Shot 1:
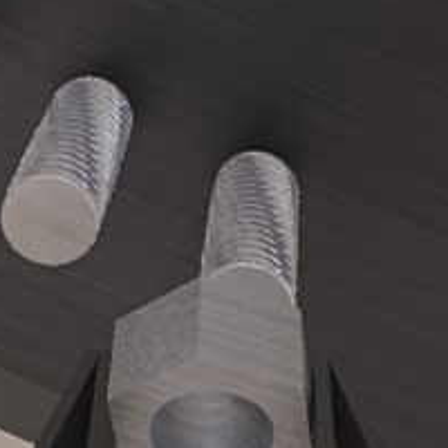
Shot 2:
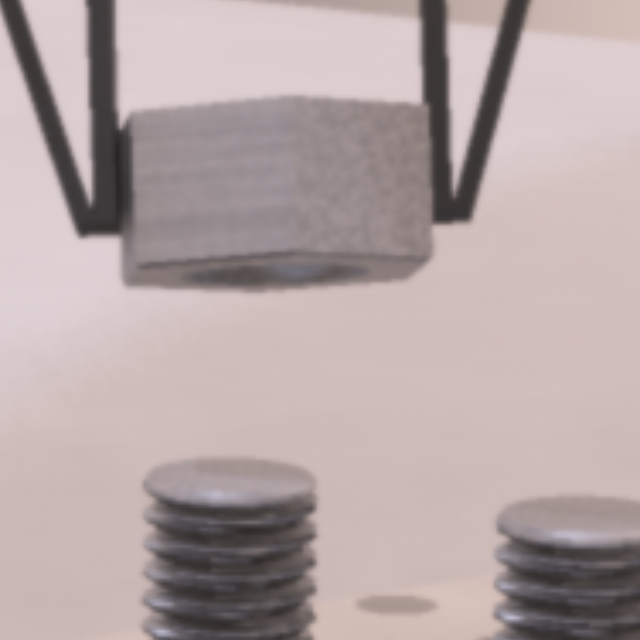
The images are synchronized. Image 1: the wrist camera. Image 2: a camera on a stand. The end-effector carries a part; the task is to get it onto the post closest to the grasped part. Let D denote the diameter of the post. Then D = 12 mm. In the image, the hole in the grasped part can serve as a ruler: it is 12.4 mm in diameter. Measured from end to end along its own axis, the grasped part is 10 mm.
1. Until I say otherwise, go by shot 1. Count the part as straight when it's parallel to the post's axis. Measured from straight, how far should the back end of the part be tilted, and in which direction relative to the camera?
16°, toward the camera
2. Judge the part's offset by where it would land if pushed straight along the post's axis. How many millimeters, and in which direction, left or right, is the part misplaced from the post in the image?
3 mm, left
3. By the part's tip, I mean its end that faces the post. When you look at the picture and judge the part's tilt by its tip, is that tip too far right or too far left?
The tip is too far left.
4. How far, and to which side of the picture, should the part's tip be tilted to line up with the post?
4° to the right
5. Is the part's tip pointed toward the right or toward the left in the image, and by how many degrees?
Toward the left, 4°
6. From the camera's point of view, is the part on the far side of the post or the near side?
The near side
